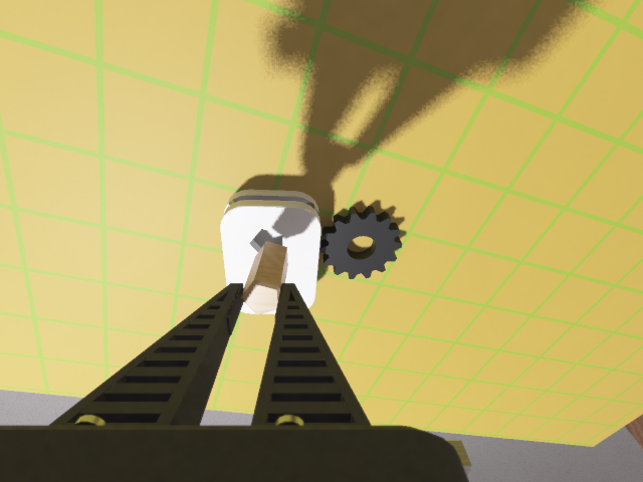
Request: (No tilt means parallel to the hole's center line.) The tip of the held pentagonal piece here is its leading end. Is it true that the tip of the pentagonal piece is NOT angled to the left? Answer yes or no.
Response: yes
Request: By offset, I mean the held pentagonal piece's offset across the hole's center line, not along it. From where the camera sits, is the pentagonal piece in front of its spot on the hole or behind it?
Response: in front
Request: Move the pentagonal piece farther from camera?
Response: Yes
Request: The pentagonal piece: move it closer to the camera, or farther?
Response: Farther
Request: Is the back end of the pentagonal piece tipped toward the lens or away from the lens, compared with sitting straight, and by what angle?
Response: Toward the lens, 9°
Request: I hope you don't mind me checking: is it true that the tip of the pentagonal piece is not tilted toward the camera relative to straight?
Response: Yes
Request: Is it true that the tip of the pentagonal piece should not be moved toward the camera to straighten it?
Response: No
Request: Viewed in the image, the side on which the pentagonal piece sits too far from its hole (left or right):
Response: Right
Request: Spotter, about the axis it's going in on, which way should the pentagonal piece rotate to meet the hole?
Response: Clockwise
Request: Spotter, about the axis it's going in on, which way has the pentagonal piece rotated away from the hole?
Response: Counterclockwise
